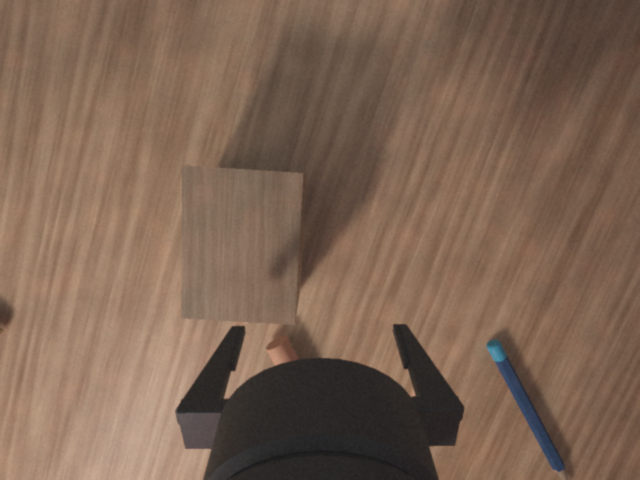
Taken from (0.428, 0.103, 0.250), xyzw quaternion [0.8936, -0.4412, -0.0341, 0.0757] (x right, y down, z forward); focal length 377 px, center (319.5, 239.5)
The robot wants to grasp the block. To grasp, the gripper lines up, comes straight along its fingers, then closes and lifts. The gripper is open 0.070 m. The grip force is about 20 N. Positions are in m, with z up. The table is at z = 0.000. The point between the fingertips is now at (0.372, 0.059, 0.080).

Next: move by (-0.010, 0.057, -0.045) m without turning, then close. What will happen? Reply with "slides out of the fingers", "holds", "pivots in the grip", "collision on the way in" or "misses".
collision on the way in

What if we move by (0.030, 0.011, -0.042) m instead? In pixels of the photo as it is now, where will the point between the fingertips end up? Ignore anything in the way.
(335, 247)

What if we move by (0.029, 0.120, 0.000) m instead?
(138, 117)

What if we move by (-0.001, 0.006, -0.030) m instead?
(309, 301)

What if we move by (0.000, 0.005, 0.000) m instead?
(310, 321)
